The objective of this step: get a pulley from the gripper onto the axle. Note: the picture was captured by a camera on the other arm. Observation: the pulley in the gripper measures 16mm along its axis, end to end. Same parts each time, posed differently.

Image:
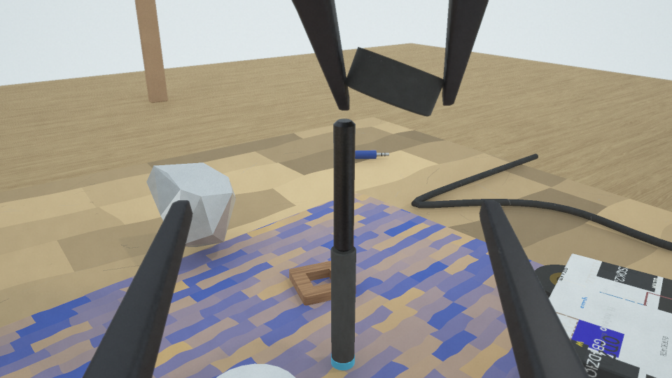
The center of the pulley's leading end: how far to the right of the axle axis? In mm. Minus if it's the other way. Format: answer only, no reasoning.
+17.5
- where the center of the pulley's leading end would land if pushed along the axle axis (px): [386, 118]

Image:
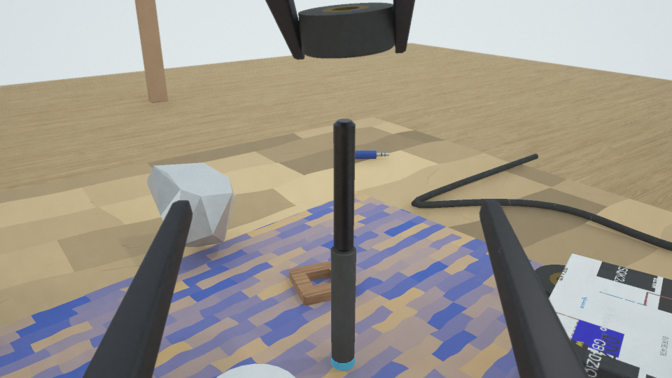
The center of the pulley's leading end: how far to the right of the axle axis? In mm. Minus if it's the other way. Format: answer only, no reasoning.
+1.5
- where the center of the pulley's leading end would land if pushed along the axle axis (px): [347, 115]

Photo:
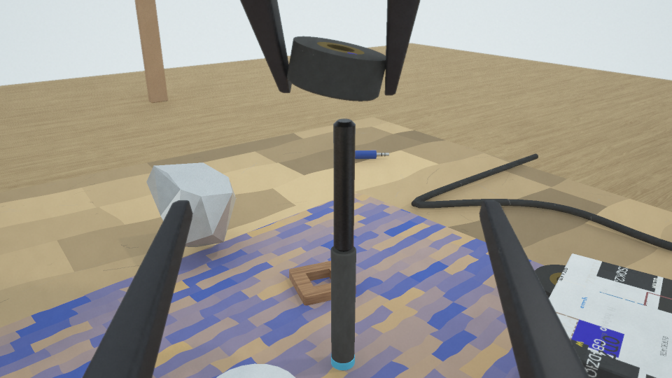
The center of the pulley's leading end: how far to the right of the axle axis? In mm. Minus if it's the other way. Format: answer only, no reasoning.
-4.8
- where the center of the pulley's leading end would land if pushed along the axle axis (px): [333, 120]

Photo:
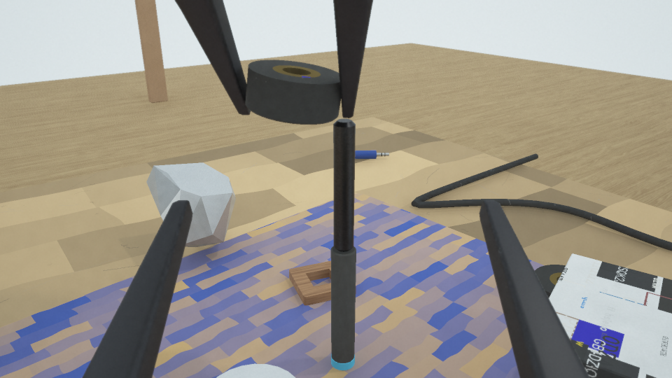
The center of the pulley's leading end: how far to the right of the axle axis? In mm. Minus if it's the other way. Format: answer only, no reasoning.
-21.4
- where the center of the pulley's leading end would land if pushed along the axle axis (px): [292, 122]

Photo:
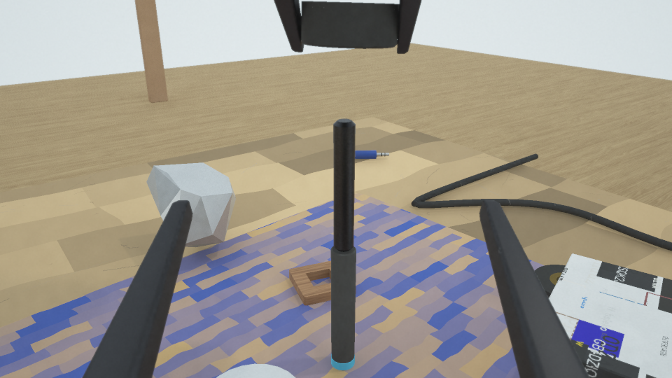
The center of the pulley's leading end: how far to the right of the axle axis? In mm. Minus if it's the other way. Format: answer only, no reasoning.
+1.6
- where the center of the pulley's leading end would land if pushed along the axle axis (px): [348, 119]

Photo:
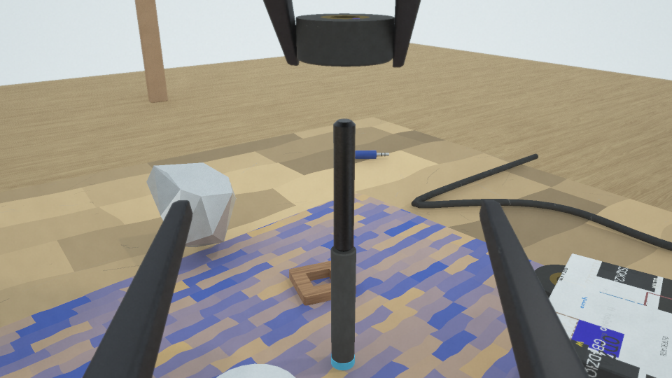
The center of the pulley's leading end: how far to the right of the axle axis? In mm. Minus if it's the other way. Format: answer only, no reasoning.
0.0
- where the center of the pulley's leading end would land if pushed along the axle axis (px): [344, 120]

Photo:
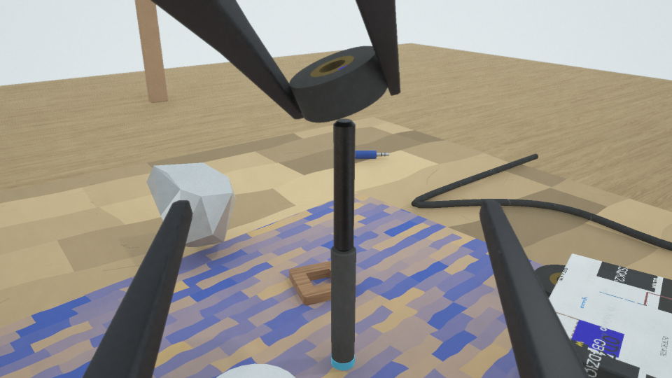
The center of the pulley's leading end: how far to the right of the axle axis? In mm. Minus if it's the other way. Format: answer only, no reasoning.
+0.5
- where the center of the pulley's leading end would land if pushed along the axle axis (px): [345, 117]

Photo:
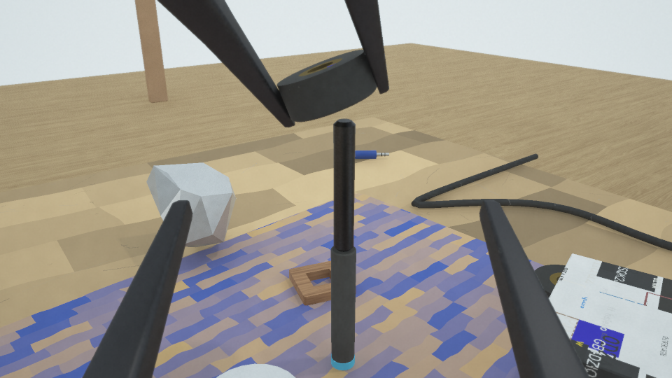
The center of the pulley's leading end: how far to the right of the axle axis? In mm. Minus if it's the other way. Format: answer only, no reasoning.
-4.3
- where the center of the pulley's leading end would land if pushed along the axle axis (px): [334, 119]
